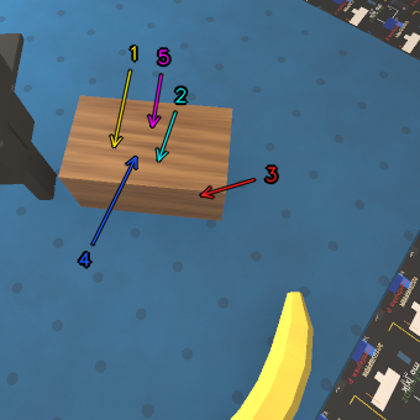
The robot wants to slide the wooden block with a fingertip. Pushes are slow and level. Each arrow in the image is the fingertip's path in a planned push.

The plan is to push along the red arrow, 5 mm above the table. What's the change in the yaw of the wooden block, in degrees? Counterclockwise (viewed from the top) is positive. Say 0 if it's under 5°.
-8

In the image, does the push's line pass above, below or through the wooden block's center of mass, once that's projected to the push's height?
Below it

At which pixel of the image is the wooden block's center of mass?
(152, 160)

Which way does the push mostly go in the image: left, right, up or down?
left
